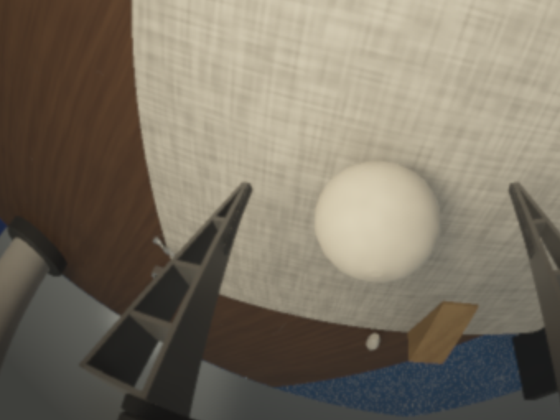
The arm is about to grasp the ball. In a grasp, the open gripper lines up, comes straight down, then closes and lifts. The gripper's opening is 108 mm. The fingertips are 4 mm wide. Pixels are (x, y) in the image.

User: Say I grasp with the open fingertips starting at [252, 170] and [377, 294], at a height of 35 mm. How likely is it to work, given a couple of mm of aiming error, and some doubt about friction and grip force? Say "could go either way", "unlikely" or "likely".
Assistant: unlikely
